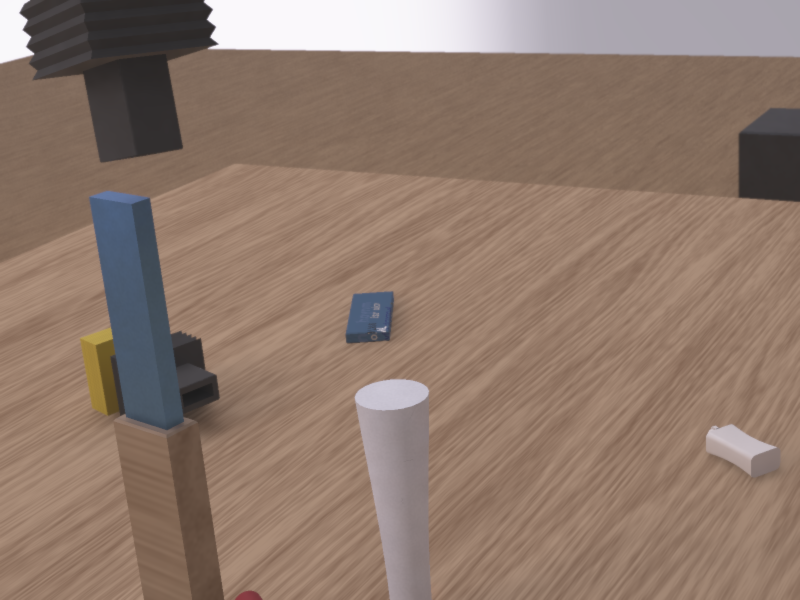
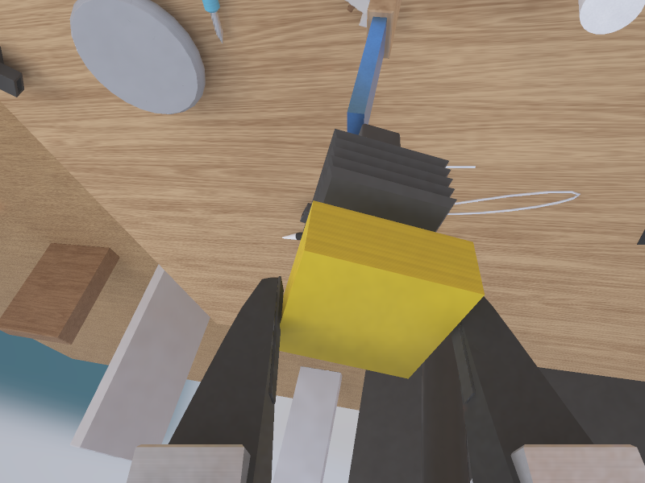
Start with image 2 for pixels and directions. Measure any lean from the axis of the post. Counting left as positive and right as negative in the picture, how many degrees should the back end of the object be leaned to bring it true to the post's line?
5°
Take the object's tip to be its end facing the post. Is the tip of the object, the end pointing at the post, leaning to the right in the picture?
No
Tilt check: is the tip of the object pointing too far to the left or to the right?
left
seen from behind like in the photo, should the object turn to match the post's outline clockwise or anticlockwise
anticlockwise
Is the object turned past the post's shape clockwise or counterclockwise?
clockwise
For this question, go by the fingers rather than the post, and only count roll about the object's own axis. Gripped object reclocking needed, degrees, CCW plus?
+16°
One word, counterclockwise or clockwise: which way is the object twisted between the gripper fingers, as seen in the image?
clockwise
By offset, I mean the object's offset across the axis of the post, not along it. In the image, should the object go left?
Yes
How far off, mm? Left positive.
-7 mm
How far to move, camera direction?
1 mm toward the camera.
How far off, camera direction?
1 mm too far from the camera.
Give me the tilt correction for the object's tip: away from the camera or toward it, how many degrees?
Toward the camera, 12°
